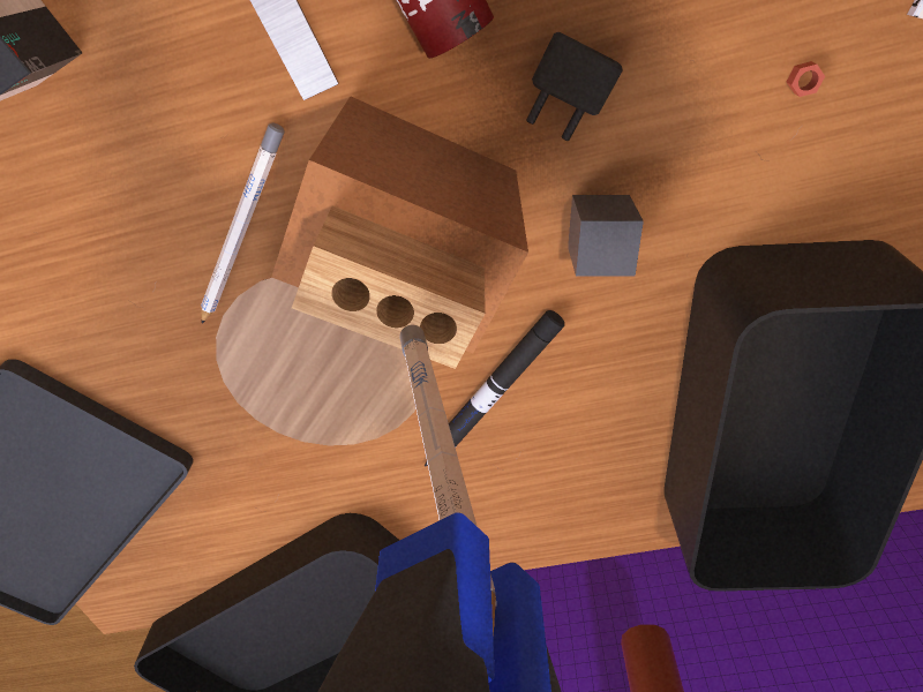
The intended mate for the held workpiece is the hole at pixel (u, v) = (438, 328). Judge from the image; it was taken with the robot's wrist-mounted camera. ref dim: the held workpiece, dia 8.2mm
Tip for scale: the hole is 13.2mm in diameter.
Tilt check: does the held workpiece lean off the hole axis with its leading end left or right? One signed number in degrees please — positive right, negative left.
-9.5

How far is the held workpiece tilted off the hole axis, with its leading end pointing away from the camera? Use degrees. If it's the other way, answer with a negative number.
+9.0

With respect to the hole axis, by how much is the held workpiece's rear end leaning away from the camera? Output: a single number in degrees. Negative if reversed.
-9.0

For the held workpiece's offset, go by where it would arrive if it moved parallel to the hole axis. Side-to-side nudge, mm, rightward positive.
8.9 mm

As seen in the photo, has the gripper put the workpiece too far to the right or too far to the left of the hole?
It has put it too far to the left.

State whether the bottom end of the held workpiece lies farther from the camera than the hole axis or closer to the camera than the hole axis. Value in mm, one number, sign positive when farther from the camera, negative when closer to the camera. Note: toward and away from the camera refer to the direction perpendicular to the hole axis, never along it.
-4.0

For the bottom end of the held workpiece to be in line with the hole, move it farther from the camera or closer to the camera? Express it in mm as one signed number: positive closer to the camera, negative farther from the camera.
-4.0
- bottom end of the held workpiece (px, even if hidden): (411, 334)
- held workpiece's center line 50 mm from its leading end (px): (430, 411)
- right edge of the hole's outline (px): (456, 330)
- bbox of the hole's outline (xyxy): [419, 312, 456, 343]
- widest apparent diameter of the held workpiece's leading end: 18 px
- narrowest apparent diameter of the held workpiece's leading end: 17 px
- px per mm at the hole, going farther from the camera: 2.4
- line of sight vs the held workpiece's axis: 25.2°
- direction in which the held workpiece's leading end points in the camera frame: [-0.17, -0.43, 0.89]
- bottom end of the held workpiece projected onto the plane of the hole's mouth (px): (414, 315)
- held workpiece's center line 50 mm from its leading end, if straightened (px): (397, 433)
